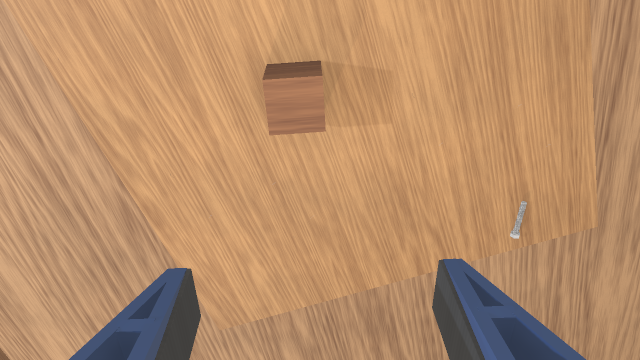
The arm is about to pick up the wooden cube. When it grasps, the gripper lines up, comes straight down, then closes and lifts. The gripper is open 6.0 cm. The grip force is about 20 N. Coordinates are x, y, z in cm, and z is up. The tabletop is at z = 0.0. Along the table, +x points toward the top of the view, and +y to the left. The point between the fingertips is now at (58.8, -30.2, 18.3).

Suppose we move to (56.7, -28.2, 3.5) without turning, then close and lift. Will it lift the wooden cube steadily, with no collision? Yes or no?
No
